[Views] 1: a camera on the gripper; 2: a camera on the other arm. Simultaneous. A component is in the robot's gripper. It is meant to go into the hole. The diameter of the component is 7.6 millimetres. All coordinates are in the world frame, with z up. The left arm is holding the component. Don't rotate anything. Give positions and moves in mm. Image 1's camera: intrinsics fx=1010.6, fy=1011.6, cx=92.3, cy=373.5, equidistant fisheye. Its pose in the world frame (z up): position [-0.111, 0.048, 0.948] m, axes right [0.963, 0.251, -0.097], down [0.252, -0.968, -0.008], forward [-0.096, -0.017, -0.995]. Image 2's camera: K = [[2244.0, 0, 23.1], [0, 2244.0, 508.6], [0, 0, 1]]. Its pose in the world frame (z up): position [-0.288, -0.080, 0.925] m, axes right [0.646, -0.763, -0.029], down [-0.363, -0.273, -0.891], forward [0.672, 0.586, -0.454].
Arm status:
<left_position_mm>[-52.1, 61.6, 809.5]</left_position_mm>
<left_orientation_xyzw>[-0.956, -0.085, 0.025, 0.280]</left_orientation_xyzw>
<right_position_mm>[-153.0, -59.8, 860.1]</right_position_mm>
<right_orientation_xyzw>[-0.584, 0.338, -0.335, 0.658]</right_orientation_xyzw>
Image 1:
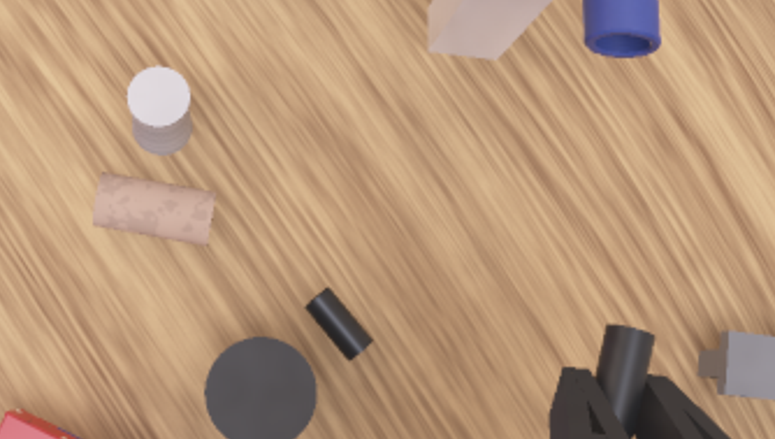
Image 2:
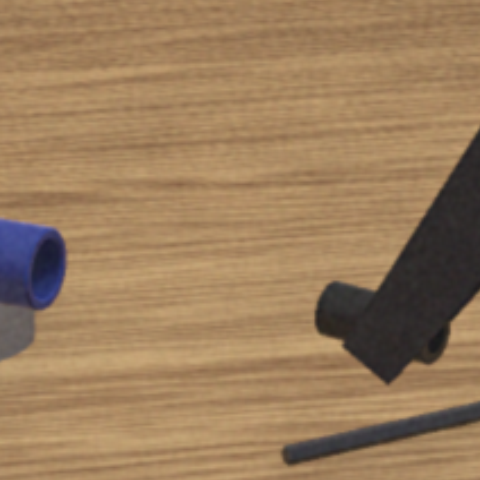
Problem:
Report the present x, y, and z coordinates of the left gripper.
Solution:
[-52.1, 61.6, 809.5]

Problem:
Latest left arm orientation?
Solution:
[-0.956, -0.085, 0.025, 0.280]
